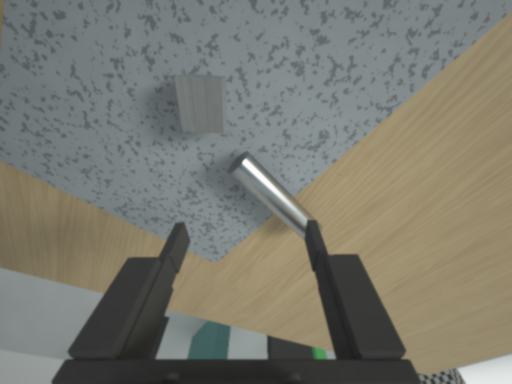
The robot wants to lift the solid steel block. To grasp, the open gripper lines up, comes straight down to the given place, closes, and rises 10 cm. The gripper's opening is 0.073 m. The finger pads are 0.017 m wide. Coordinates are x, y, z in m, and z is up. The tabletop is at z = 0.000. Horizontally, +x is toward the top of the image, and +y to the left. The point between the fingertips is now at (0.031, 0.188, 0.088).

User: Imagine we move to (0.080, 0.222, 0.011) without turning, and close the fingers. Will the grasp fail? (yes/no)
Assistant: no
